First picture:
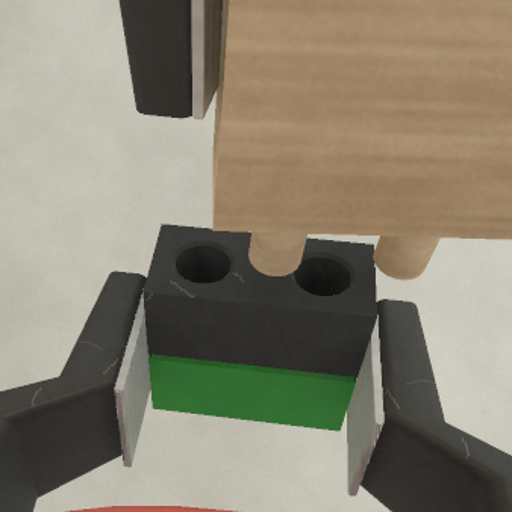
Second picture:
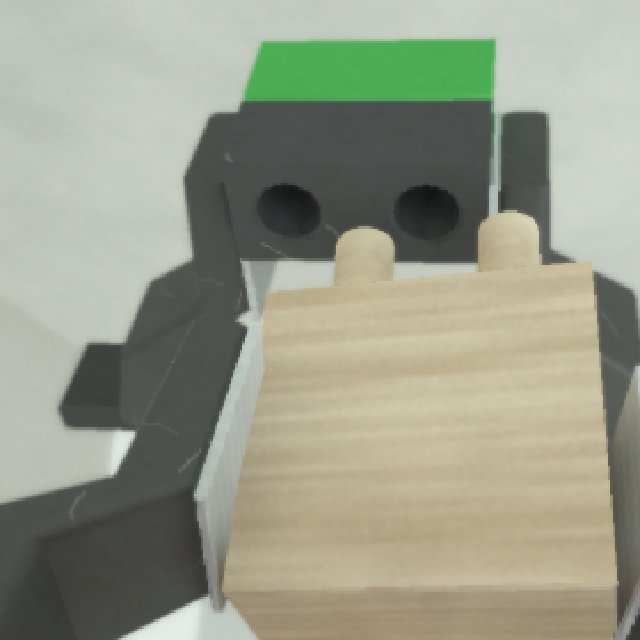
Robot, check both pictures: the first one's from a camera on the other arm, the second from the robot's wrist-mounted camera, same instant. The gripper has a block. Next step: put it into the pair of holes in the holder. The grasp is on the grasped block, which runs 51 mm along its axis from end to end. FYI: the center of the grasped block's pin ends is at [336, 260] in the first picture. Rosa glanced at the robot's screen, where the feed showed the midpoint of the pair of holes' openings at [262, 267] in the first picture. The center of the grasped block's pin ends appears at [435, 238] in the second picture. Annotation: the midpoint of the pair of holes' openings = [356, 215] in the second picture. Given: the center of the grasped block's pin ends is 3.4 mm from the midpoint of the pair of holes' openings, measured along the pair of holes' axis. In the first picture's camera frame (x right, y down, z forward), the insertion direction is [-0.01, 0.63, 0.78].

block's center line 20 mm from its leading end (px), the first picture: [373, 145]
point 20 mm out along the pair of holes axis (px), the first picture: [276, 147]
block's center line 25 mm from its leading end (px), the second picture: [430, 403]
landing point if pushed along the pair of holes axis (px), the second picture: [437, 220]
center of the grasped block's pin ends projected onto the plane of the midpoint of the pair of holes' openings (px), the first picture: [332, 278]

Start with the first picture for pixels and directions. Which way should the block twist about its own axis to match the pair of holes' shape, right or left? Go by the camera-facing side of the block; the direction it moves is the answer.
left

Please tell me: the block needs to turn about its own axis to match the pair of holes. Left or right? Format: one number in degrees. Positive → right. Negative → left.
-7

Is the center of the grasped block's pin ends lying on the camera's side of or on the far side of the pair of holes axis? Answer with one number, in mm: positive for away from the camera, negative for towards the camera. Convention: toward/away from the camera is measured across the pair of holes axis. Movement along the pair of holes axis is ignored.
0.0

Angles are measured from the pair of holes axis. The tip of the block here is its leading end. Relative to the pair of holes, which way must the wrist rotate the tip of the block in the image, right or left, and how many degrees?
Right, 3 degrees

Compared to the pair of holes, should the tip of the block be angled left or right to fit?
Right.

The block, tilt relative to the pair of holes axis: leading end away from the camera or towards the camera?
away

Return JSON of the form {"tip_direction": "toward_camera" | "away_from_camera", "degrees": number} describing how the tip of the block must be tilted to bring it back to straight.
{"tip_direction": "toward_camera", "degrees": 7}

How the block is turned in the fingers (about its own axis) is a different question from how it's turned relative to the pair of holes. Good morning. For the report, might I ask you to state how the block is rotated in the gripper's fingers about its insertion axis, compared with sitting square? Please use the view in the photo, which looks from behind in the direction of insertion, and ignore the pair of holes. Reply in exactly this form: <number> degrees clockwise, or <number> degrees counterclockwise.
12 degrees counterclockwise

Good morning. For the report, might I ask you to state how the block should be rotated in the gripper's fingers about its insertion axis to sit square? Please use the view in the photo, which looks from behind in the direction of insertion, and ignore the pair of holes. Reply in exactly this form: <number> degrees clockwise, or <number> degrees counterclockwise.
12 degrees clockwise
